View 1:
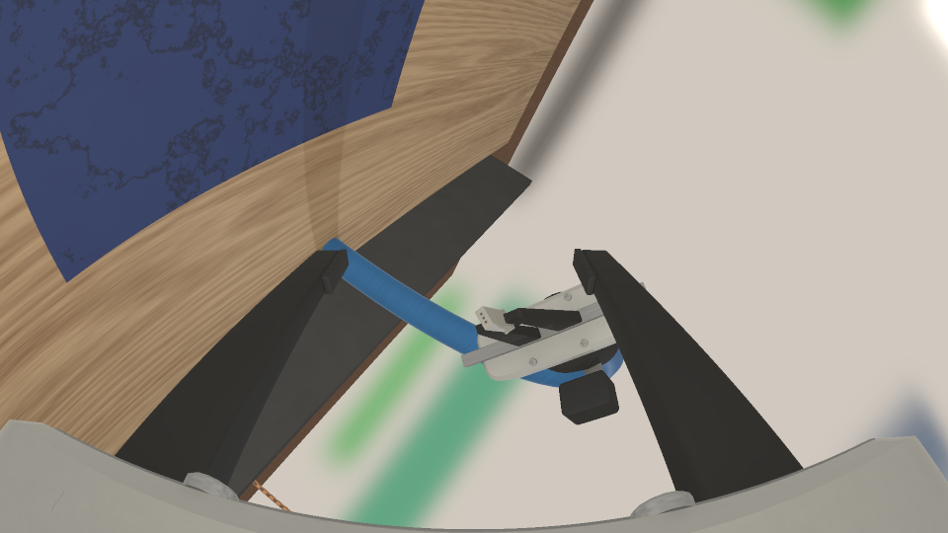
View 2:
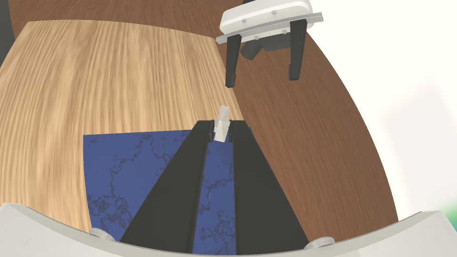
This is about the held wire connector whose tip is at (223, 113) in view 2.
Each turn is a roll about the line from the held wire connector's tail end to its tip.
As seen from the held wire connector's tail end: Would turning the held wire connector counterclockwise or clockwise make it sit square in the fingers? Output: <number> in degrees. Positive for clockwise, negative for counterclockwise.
-15
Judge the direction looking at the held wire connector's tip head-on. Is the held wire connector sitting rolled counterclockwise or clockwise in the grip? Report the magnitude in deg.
Counterclockwise, 15°
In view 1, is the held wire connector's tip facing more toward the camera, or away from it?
Toward
